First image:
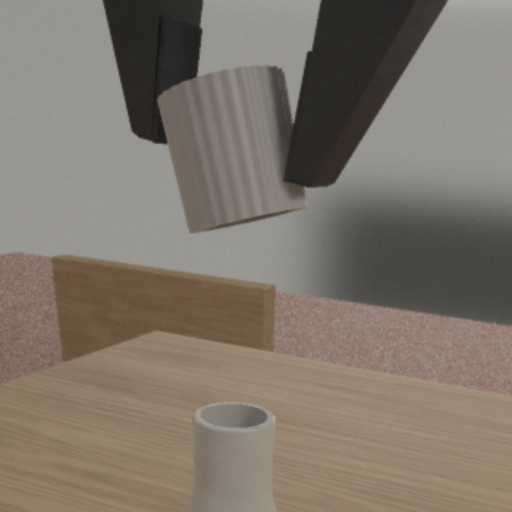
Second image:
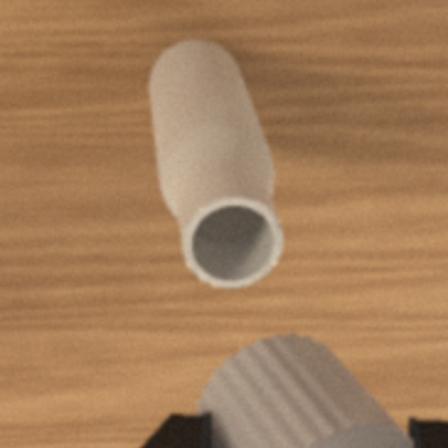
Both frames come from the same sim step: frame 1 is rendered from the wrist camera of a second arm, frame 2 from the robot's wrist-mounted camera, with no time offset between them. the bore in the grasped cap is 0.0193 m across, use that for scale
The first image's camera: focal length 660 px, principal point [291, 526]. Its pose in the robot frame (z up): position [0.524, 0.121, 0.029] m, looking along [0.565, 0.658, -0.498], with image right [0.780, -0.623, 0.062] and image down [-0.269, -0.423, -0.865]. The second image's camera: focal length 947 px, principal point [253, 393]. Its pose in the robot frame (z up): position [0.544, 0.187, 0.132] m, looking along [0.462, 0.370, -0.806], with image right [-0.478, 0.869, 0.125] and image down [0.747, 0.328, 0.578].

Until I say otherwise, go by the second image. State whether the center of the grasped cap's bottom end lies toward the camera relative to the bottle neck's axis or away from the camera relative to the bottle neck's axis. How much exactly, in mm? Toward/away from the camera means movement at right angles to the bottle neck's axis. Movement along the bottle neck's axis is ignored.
away, 7 mm
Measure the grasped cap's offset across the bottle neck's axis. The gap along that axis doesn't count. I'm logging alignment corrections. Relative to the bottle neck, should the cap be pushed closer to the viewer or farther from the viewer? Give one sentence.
It should be pushed closer to the viewer.
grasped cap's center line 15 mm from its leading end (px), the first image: [231, 138]
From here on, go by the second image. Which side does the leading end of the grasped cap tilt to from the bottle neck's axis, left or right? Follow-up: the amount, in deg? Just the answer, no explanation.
left, 16°
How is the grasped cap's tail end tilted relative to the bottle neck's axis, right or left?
right
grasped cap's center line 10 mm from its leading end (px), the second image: [297, 441]
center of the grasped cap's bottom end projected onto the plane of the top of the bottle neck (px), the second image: [240, 279]
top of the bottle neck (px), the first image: [234, 415]
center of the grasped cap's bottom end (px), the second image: [269, 404]
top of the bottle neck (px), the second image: [233, 244]
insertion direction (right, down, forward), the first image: [-0.06, 0.87, 0.50]
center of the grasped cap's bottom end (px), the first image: [248, 220]
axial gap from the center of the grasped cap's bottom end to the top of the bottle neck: 40 mm
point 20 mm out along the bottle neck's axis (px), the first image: [236, 326]
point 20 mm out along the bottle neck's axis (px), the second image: [245, 298]
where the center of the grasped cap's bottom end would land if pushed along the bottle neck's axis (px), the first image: [243, 404]
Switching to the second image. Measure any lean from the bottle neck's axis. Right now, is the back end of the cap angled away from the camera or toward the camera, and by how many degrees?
Away from the camera, 3 degrees
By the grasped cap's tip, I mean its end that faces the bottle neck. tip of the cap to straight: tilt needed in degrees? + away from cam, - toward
+3°
